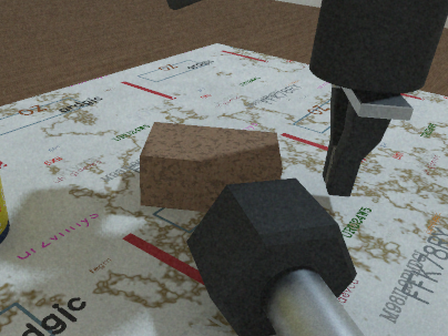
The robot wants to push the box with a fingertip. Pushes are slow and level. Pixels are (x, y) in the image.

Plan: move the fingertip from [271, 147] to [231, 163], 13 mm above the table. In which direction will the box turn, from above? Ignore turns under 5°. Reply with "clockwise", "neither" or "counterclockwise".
clockwise
